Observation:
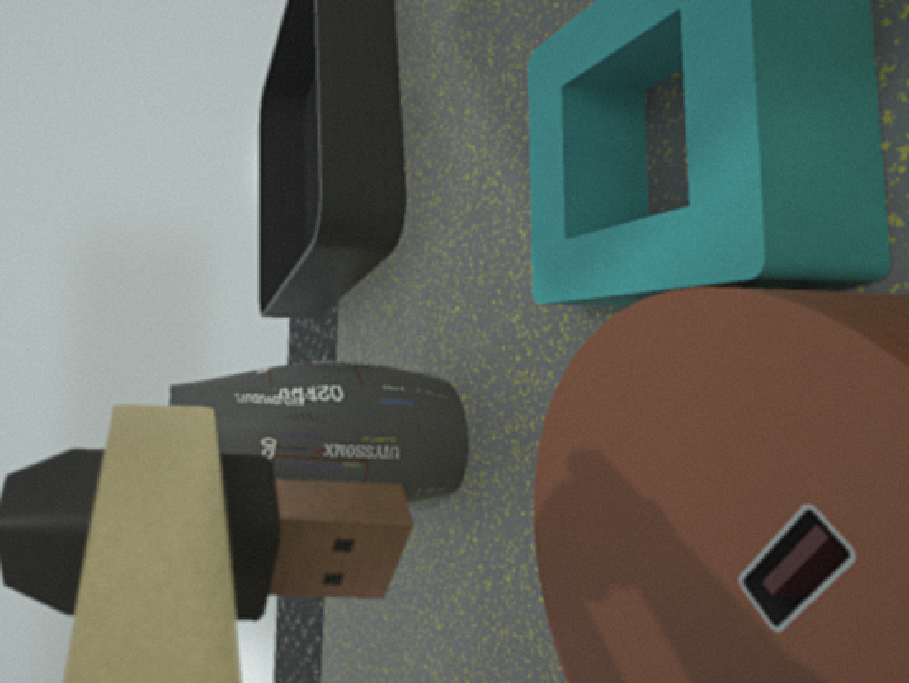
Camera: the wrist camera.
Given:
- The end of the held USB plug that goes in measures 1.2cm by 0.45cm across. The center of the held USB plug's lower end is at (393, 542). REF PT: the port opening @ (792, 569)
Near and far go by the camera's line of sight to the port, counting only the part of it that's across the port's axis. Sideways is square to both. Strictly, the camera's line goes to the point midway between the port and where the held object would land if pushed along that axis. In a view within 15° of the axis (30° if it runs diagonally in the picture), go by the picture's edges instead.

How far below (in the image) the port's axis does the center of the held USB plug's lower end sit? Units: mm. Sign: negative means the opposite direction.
-1.2

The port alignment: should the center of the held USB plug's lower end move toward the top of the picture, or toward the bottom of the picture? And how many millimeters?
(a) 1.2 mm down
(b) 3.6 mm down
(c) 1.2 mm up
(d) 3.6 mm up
a

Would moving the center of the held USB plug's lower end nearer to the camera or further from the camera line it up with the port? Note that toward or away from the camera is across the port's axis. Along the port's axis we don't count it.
further

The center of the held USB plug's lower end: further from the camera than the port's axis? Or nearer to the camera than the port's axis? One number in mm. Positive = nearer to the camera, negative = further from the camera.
1.6

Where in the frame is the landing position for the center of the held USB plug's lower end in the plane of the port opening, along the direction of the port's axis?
(803, 556)

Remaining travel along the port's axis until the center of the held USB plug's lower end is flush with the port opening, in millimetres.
39.3 mm

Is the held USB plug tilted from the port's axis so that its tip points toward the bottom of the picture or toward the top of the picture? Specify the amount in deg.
0°

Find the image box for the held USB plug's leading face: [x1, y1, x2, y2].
[374, 482, 415, 600]

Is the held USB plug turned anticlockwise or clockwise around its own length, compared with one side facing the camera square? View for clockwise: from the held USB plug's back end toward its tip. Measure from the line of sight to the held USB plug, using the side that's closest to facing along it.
anticlockwise

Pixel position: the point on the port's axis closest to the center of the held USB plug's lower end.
(389, 556)
